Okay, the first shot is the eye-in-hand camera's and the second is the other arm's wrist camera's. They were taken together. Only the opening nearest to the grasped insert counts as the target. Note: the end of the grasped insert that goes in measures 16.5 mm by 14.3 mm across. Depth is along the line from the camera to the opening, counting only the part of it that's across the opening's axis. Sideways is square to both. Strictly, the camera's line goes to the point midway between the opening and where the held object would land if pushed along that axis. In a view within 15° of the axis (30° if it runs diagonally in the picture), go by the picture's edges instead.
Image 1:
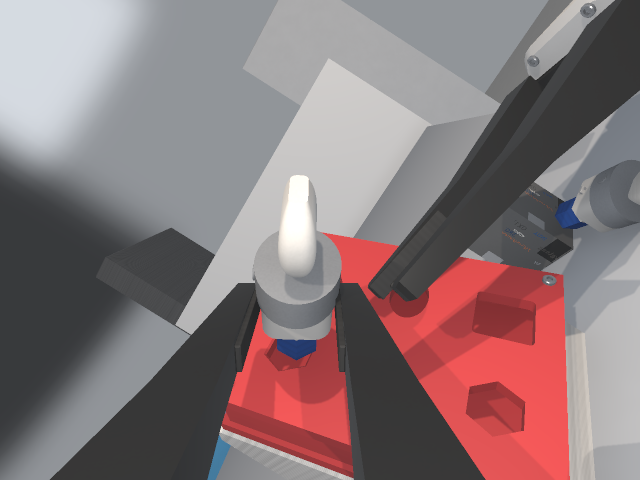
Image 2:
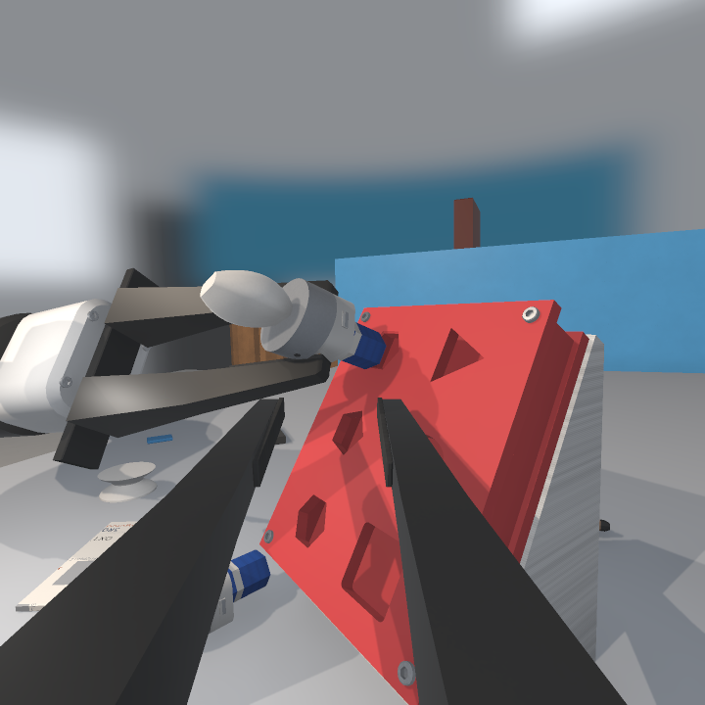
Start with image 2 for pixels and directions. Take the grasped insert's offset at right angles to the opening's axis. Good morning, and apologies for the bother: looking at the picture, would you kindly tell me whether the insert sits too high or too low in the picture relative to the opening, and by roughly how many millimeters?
Too low, by 2.9 mm
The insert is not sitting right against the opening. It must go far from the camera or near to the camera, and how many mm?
Far from the camera, by 1.7 mm.
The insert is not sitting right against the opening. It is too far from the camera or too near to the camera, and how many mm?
Too near to the camera, by 1.7 mm.
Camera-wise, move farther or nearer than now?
Farther
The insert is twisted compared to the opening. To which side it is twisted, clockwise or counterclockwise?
Counterclockwise
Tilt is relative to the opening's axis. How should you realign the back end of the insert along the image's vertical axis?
Tilt it up
